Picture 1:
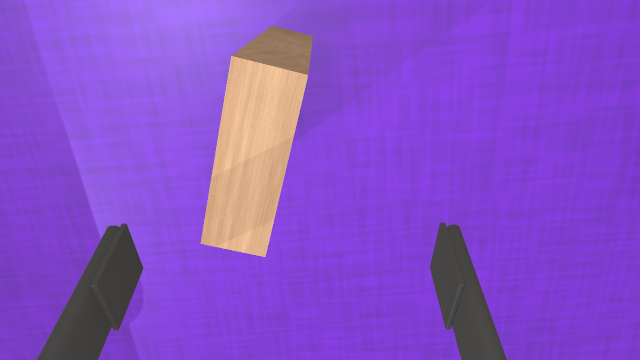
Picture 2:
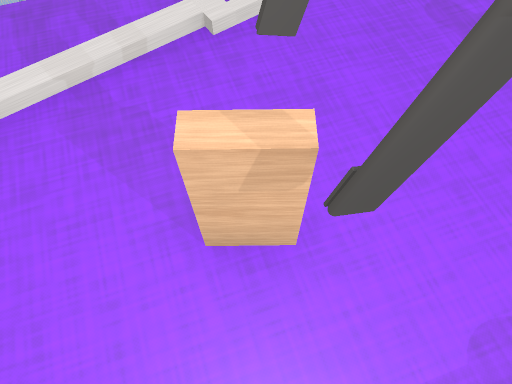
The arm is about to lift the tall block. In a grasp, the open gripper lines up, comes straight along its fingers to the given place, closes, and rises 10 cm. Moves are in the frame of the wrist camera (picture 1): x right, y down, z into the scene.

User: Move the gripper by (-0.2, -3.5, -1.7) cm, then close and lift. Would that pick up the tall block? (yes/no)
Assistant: yes

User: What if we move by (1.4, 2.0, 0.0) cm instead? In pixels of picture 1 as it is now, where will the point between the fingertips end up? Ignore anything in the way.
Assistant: (333, 315)

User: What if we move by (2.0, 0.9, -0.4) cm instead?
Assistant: (356, 279)
